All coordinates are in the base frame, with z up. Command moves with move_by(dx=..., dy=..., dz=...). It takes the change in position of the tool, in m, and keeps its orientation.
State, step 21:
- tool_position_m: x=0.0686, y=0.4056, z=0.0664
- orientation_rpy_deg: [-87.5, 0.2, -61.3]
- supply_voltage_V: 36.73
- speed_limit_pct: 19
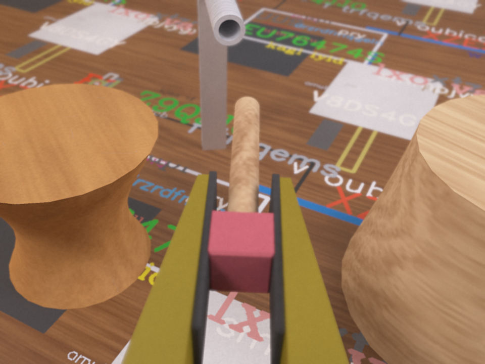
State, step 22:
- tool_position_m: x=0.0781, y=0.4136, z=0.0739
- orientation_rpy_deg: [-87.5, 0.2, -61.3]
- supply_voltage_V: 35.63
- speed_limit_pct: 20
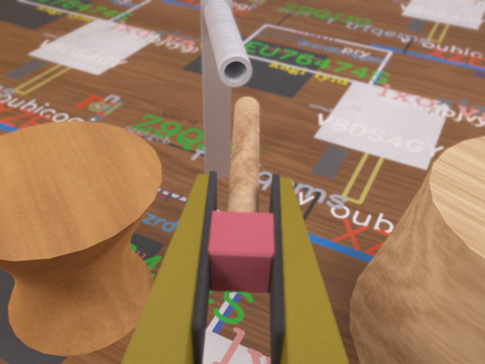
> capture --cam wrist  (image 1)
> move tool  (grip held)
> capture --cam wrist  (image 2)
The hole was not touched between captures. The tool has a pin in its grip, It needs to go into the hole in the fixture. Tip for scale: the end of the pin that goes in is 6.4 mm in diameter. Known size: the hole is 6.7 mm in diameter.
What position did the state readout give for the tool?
x=0.0781, y=0.4136, z=0.0739
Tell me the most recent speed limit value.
20%
